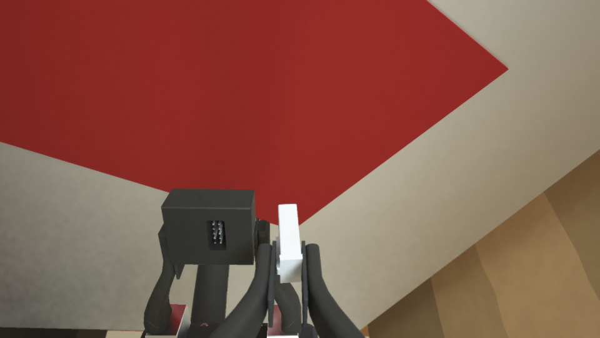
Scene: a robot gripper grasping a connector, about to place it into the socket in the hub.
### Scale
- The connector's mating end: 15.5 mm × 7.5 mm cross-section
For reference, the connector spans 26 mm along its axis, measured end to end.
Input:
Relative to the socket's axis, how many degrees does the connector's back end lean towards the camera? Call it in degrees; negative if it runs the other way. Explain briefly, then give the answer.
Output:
If it were straight, the connector would be seen about 34° from end-on
It's seen about 53° from end-on
Its back end leans 53 - 34 = 19° away from the camera, so its tip points towards the camera
So: -19
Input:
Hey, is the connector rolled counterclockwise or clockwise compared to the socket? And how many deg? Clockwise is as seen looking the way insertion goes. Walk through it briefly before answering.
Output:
Across its tip, its midline runs from (278, 215) to (296, 215)
Matched to the socket, that would run from (278, 215) to (296, 215)
So it's rolled about 0°
So: 0°
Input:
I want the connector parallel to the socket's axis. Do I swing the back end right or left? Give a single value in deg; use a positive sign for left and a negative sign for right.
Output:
7
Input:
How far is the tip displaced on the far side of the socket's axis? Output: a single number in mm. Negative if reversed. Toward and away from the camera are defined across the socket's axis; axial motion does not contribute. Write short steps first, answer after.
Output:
Tip at (287, 215), socket at (216, 235)
Gap along the axis ≈ 2.8 mm
Pushed straight in, it lands at (287, 211)
Its miss has a component of 35.0 px towards the camera
Scale that way ≈ 1.9 px/mm
Offset = 35.0 / 1.9 = 18.4 mm
So: -18.4
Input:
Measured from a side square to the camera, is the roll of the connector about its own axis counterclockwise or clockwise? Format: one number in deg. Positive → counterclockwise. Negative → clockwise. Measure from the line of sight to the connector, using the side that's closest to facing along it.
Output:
-3
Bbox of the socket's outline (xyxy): [205, 220, 226, 250]
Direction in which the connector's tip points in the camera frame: [-0.08, -0.71, 0.70]
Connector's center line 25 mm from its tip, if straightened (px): (286, 254)
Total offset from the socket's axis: 33.7 mm
